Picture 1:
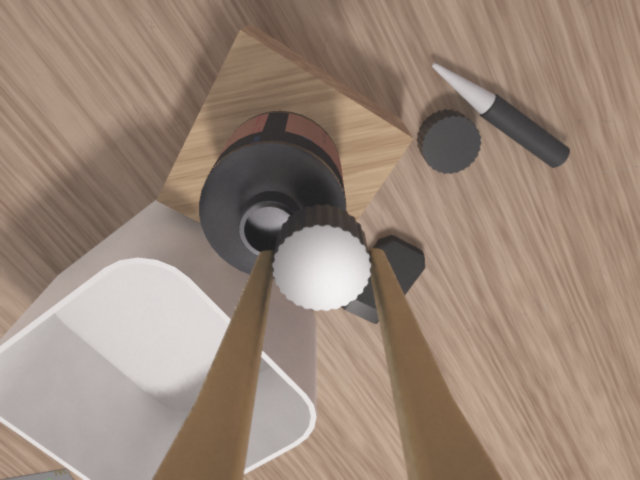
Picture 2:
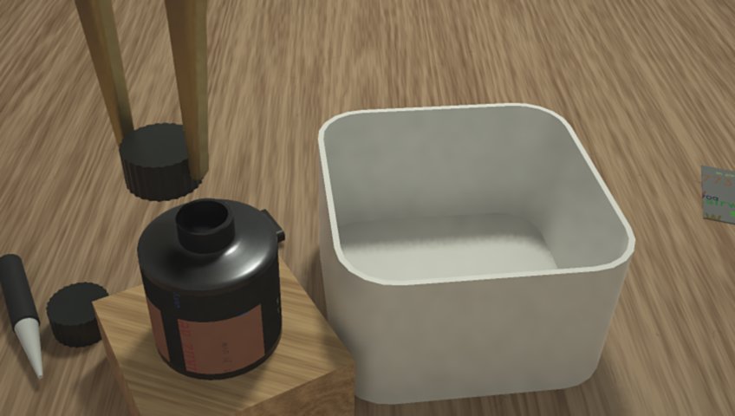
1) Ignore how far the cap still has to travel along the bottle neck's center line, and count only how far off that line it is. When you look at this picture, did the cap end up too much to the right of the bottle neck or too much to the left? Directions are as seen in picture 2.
left
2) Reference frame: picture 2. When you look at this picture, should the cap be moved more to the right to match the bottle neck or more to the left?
right
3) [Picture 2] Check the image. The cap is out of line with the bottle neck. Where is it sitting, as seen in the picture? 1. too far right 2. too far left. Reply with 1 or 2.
2
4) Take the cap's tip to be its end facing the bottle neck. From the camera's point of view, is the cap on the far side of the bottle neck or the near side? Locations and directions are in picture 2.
The far side
